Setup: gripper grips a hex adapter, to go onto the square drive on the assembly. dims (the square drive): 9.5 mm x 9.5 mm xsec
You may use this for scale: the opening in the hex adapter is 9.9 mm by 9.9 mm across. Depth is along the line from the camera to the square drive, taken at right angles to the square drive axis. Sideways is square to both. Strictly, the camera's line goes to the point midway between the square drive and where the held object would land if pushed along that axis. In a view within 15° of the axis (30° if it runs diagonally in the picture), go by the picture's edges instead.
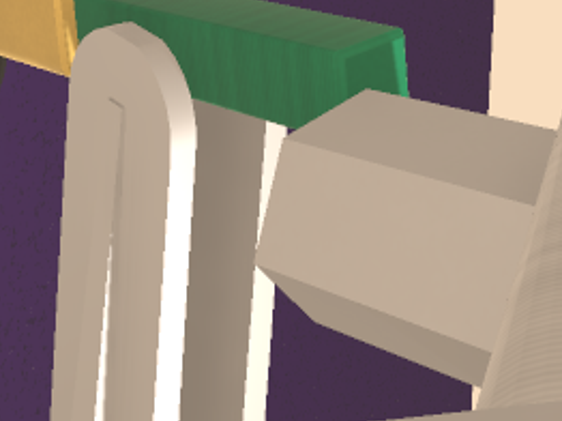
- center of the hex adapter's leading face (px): (339, 202)
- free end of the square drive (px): (378, 85)
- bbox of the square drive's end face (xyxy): [344, 36, 409, 138]
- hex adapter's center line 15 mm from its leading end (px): (460, 239)
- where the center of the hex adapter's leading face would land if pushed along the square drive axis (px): (329, 198)
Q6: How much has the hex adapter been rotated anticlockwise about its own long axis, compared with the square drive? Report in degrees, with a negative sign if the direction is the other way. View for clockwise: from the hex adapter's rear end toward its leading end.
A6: +6
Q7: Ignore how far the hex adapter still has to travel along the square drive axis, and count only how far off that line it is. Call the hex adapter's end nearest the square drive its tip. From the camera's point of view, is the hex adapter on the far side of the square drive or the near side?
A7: The near side
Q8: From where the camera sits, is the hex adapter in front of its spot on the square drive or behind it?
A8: in front
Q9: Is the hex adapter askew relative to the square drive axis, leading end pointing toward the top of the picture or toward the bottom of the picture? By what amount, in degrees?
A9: 1° down
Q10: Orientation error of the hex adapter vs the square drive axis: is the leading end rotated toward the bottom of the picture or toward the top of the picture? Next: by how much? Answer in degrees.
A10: 1° down
